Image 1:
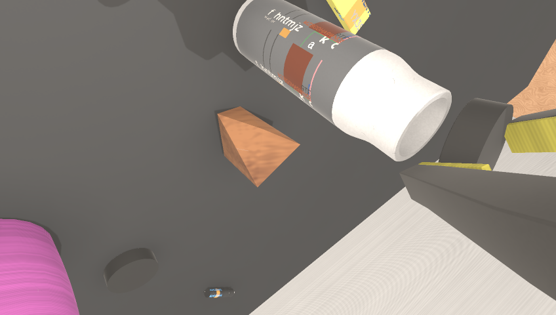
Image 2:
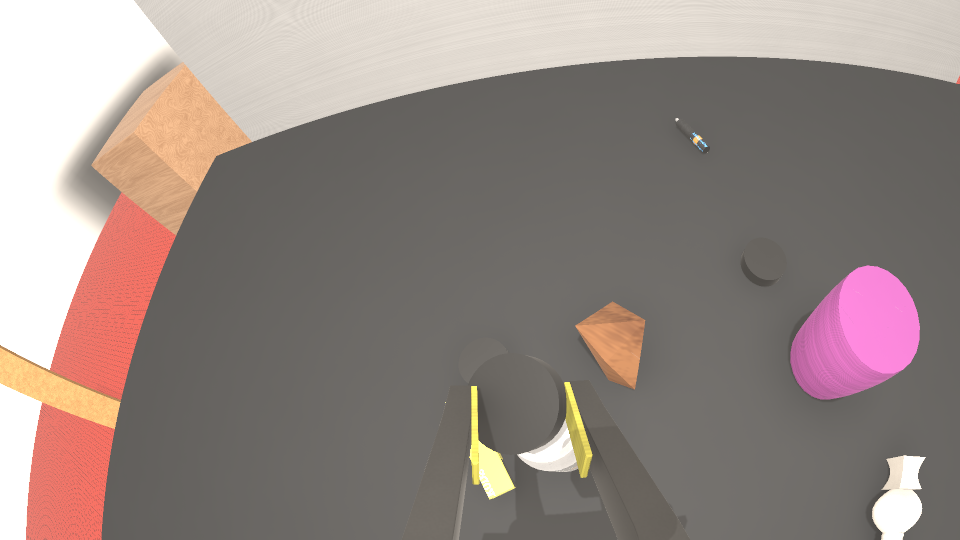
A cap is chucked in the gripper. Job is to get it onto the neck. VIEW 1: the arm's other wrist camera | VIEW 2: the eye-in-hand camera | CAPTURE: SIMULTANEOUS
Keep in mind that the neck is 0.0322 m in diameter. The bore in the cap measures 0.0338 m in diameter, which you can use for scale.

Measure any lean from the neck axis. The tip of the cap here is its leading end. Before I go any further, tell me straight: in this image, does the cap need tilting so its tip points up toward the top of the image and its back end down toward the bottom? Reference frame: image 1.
Yes

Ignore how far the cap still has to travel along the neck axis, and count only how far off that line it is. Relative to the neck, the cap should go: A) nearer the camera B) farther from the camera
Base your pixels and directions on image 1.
A

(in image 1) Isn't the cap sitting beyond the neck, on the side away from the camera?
Yes
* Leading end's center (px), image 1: [458, 146]
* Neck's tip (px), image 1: [423, 128]
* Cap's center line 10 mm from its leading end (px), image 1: [487, 154]
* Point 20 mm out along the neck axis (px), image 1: [472, 158]
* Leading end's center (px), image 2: [521, 403]
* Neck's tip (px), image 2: [542, 423]
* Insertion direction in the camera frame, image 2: [0.28, 0.47, 0.84]
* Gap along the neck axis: 11.6 mm
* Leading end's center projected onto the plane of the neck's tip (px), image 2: [526, 408]
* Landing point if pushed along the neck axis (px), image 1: [432, 130]

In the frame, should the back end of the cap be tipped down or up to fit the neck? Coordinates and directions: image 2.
up

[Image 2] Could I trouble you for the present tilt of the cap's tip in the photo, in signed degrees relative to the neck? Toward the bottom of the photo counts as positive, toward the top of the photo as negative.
-10°
